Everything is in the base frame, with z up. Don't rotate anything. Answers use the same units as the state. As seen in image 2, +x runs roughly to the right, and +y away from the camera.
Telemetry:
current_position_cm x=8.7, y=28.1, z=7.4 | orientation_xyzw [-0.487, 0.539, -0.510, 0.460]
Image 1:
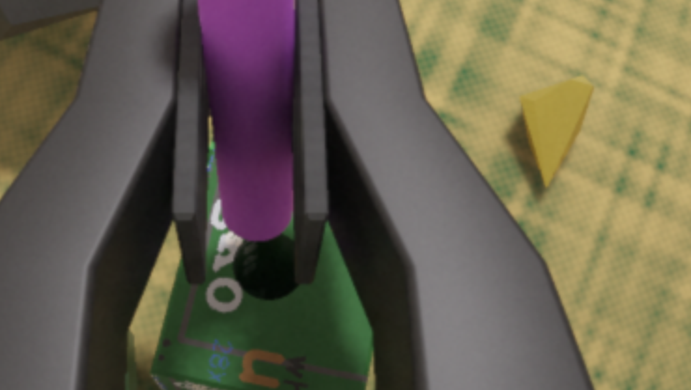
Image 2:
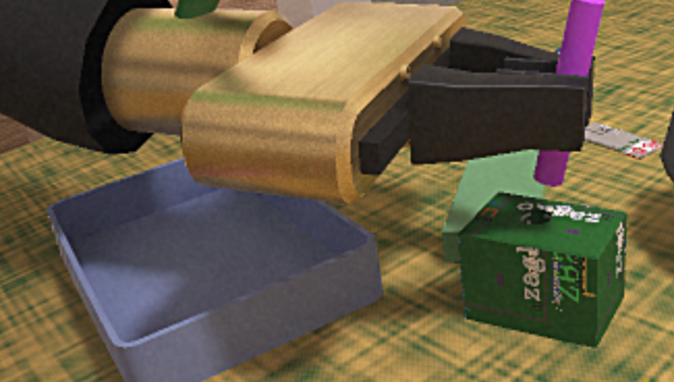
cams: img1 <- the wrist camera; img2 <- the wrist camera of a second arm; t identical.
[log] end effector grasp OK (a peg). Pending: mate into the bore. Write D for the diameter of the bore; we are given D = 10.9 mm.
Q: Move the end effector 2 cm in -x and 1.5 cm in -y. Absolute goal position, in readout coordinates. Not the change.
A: x=6.7, y=26.6, z=7.4
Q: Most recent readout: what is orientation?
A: [-0.487, 0.539, -0.510, 0.460]
